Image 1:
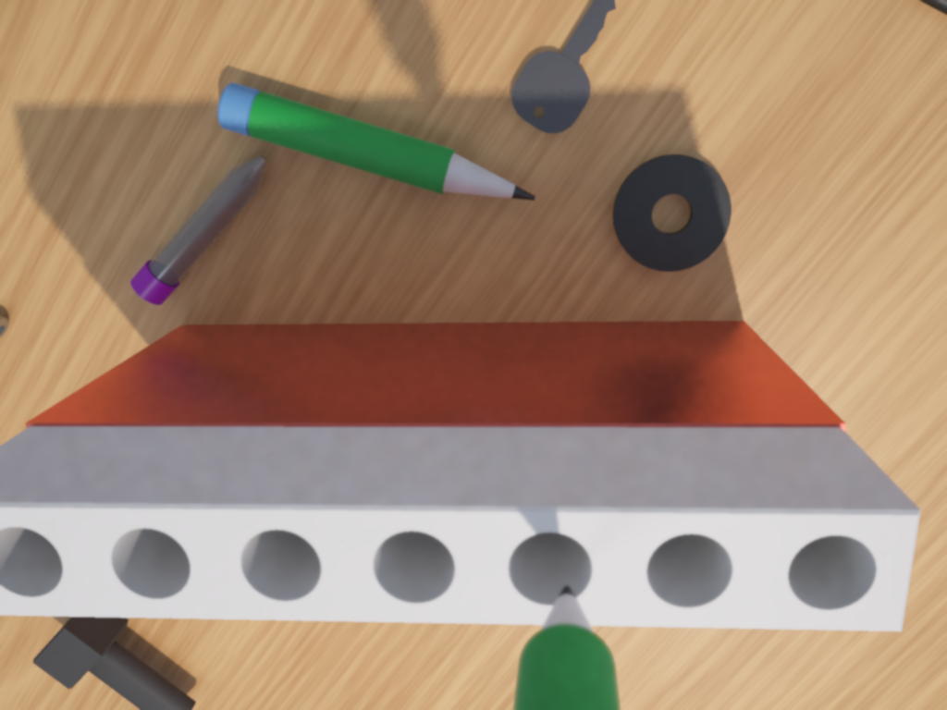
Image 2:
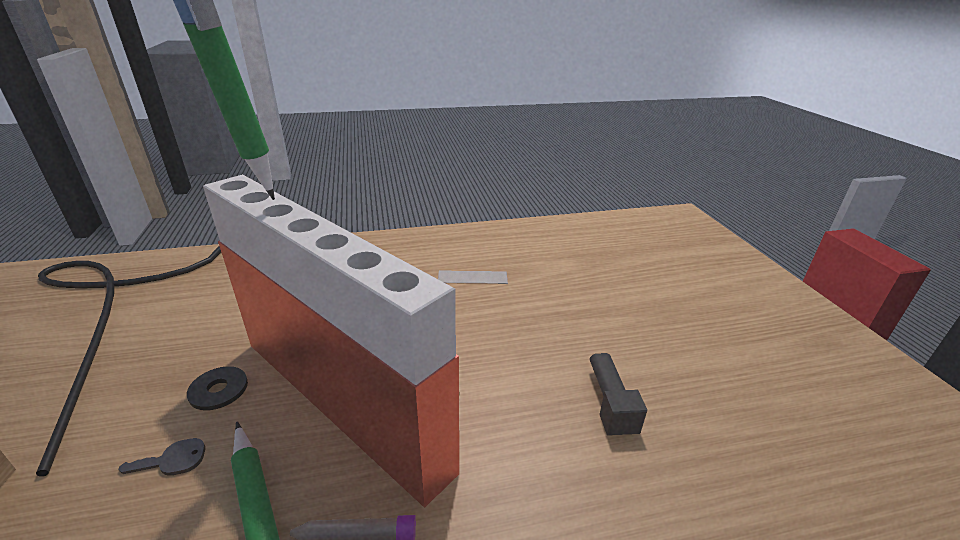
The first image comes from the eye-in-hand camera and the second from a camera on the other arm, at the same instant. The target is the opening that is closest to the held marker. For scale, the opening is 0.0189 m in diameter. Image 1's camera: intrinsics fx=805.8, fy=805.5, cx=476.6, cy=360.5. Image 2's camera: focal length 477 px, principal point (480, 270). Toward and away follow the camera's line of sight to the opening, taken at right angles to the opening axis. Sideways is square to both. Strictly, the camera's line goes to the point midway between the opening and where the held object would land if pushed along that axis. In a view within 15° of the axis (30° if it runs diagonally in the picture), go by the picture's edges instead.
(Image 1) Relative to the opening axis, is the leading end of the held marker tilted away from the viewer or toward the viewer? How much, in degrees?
Away, 10 deg
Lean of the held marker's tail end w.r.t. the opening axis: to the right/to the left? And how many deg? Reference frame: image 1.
Left, 2 deg
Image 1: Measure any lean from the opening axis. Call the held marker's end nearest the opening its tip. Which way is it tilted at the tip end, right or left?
right
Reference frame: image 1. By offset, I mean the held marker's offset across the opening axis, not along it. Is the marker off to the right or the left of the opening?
It's off to the right.
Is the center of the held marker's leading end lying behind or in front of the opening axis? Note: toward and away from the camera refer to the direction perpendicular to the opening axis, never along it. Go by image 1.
Behind
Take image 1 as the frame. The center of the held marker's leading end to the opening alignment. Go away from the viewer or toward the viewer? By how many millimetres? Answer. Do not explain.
Toward, 0.8 mm
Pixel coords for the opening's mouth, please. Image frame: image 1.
(550, 569)
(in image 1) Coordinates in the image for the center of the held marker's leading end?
(567, 589)
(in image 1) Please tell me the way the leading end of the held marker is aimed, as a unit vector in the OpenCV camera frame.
[0.11, -0.14, 0.98]
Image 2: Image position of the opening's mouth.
(277, 210)
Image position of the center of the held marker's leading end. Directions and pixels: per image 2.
(273, 199)
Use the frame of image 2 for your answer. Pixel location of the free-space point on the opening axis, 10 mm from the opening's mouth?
(274, 196)
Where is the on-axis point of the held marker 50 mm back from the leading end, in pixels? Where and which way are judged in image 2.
(244, 127)
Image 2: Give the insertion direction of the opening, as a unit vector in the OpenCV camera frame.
[-0.02, 0.84, 0.54]
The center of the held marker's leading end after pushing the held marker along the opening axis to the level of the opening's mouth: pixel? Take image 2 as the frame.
(275, 208)
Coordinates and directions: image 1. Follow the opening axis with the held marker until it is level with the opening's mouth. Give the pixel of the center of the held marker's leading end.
(565, 571)
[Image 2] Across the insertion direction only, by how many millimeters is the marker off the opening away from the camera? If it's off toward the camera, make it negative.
+3.4 mm
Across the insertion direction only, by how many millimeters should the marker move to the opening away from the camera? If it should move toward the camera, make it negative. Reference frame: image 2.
-3.4 mm
